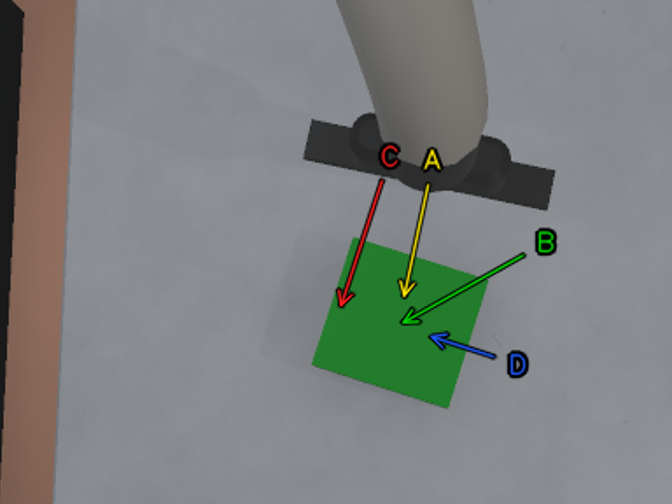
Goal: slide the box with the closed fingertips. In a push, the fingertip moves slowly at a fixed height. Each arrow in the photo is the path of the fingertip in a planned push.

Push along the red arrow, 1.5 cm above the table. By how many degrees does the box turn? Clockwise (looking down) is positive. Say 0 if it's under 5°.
-31
